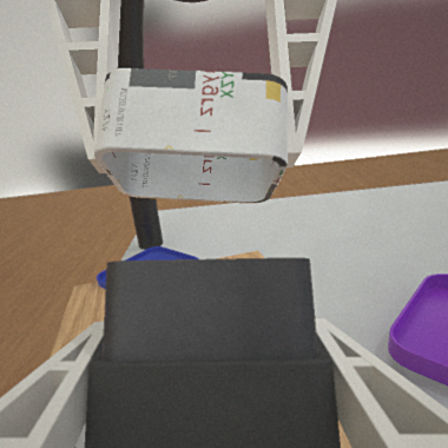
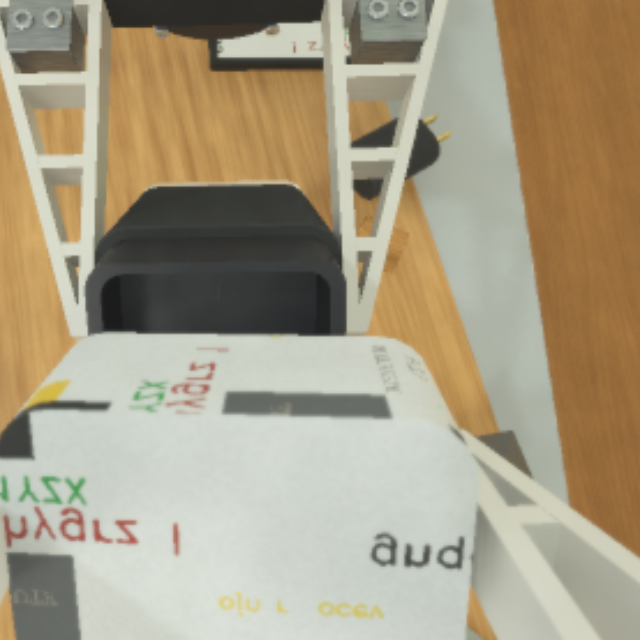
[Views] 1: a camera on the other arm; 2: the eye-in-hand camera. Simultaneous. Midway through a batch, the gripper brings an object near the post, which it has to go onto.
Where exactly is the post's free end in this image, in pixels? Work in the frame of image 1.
[207, 268]

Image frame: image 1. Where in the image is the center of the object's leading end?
[192, 180]

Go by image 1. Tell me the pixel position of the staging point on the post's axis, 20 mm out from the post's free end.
[206, 206]

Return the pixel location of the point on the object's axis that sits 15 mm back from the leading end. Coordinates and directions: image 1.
[194, 141]

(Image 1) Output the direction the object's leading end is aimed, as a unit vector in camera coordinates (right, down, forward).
[-0.06, 0.97, -0.23]

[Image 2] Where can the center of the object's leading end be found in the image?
[242, 454]

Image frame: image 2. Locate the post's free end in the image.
[216, 347]

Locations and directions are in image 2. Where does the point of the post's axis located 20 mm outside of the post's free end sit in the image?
[213, 389]

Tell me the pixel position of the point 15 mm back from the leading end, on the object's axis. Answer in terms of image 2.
[235, 509]

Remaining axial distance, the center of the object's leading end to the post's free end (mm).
32 mm

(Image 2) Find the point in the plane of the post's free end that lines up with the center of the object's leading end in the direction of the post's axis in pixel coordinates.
[239, 375]

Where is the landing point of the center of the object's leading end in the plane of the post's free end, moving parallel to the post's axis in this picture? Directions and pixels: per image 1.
[193, 271]

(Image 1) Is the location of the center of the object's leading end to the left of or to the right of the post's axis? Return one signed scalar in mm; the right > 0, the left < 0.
-5

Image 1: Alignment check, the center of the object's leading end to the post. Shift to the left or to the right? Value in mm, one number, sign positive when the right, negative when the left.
5

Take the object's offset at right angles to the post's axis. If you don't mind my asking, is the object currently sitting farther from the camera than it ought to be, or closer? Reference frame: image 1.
farther

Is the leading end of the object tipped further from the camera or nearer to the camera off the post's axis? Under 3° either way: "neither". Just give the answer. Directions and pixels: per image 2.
neither
